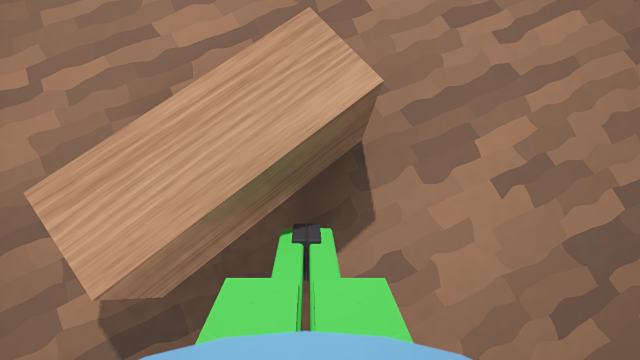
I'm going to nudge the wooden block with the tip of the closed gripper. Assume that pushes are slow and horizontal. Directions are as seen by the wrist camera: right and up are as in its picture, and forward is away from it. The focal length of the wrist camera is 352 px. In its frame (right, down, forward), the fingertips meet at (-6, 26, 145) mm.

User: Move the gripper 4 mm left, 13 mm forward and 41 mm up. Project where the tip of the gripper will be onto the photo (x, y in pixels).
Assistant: (298, 146)

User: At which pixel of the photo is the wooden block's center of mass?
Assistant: (232, 160)

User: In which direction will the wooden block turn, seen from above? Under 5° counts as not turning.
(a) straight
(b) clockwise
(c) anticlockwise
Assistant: c

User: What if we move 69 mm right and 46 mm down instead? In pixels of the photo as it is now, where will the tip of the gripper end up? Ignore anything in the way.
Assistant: (473, 353)

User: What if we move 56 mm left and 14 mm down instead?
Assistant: (170, 275)

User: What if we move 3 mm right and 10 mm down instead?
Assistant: (313, 266)
